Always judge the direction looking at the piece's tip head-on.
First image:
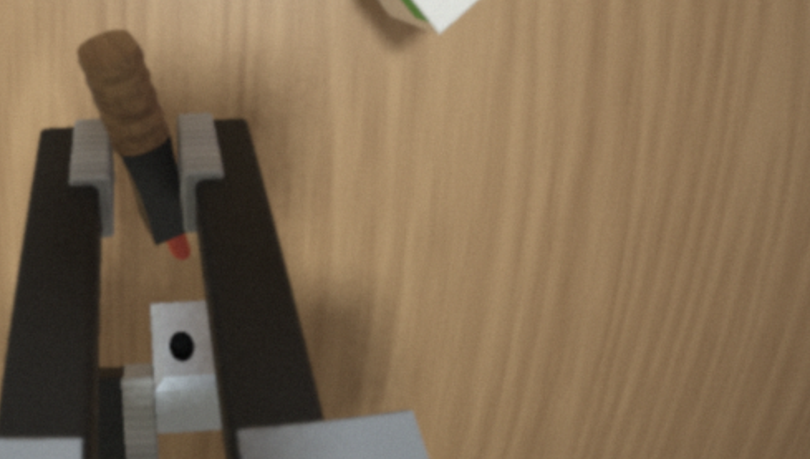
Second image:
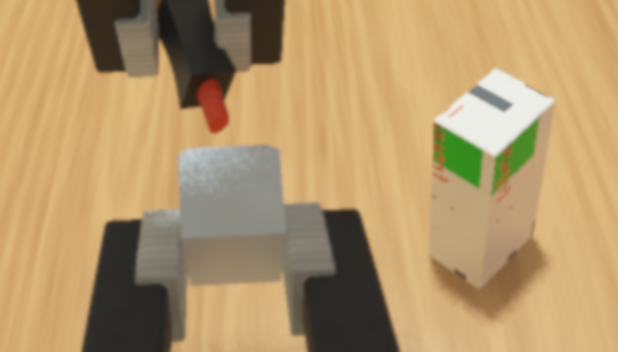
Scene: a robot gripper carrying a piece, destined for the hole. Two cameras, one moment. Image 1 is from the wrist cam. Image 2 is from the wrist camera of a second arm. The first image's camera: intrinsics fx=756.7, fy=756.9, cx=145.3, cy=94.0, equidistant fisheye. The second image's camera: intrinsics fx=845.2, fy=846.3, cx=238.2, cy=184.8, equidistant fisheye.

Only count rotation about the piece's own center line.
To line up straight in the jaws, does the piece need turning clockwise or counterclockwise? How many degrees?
Counterclockwise, 15°
